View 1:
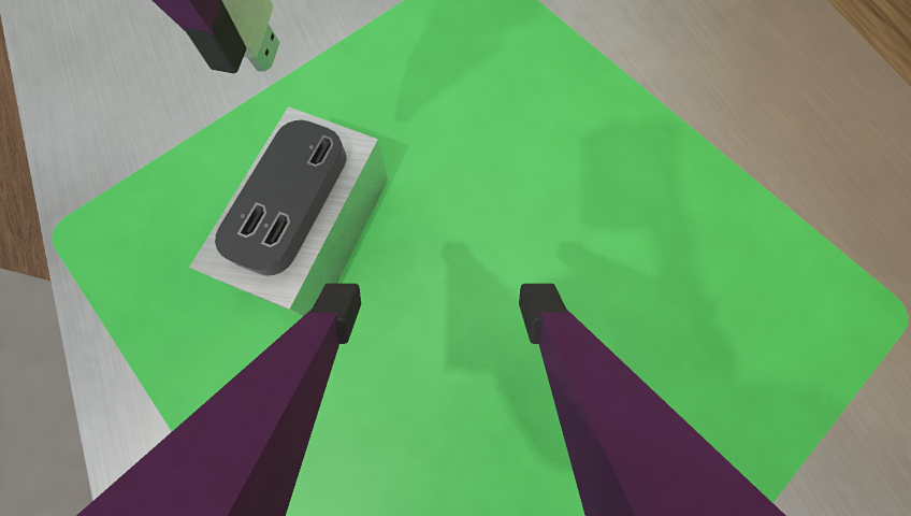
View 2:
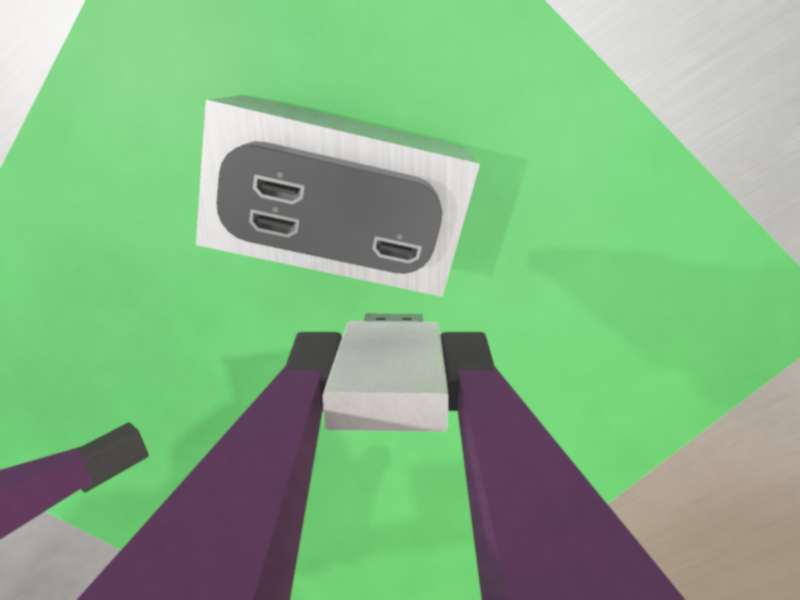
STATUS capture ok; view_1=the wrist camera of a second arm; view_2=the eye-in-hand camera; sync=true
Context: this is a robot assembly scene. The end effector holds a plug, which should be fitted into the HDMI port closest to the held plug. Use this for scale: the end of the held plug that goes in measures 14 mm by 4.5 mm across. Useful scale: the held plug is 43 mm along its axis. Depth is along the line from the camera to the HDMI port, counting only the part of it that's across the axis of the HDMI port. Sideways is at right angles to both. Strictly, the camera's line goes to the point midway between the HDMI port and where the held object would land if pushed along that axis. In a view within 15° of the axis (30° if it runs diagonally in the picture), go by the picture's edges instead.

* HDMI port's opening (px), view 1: [321, 151]
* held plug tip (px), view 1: [269, 54]
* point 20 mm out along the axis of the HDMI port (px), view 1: [308, 125]
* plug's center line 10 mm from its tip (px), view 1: [253, 29]
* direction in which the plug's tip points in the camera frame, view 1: [0.08, 0.29, 0.95]
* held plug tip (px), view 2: [394, 321]
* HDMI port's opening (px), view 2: [396, 250]
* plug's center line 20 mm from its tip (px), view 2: [391, 355]
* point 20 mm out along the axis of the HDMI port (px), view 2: [395, 271]
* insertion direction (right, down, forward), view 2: [0.00, -0.40, 0.92]
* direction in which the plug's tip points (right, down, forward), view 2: [0.02, -0.31, 0.95]
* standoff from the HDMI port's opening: 57.2 mm
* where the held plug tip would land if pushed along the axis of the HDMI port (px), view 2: [396, 248]
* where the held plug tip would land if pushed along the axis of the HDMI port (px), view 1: [320, 150]

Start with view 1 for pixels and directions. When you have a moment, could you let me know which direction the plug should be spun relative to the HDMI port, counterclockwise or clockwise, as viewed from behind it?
Clockwise

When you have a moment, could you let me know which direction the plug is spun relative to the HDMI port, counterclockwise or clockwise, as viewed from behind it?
Counterclockwise

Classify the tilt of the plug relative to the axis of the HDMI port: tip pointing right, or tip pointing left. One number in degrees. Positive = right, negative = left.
5

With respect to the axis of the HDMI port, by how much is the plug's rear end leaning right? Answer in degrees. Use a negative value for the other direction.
-5
